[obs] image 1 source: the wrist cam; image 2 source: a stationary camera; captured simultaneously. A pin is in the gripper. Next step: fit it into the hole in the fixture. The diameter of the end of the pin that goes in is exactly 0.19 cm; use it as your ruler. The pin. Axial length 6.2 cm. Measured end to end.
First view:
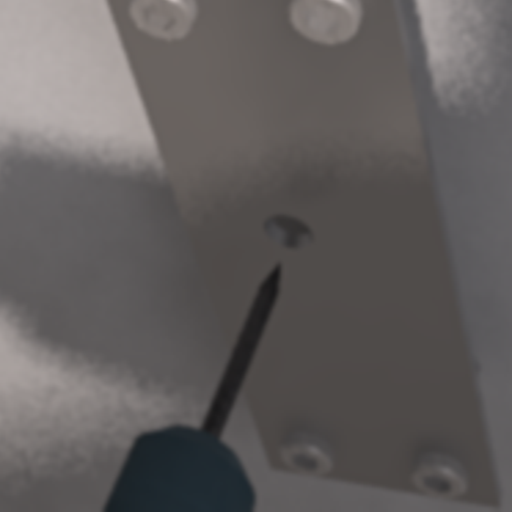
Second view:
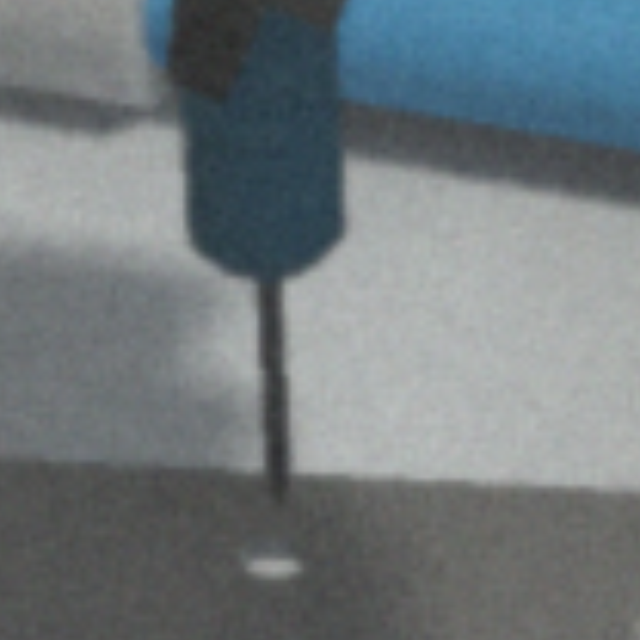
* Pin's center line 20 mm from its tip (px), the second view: (267, 240)
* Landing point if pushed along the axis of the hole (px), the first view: (290, 228)
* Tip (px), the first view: (279, 264)
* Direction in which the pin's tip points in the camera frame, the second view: [0.02, 0.94, 0.35]
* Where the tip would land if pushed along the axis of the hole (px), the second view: (280, 559)
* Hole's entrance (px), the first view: (288, 231)
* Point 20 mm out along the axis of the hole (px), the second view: (275, 307)
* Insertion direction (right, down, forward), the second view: [-0.04, 0.89, 0.46]
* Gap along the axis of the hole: 4 mm

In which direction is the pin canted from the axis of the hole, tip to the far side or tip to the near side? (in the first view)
Near side

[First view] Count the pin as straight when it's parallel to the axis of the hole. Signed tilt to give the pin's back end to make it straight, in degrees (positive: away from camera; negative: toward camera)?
-5.8°
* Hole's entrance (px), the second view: (274, 556)

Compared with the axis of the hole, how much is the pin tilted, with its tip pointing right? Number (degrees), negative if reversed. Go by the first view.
5.0

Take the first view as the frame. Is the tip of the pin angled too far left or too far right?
Too far right
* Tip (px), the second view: (280, 508)
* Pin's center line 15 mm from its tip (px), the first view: (219, 411)
